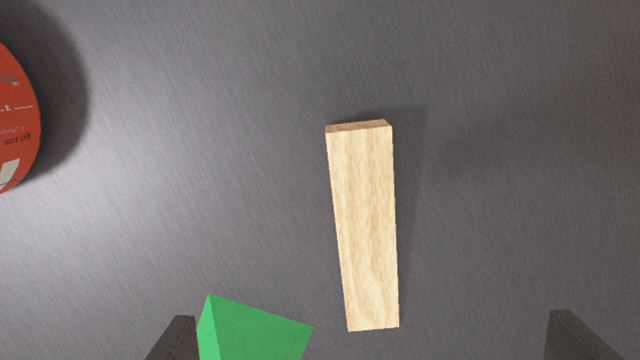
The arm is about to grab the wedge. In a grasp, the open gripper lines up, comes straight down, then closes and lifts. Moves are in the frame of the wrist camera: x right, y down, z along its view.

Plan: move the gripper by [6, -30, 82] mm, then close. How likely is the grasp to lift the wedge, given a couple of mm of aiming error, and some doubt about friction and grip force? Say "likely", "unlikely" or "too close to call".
likely
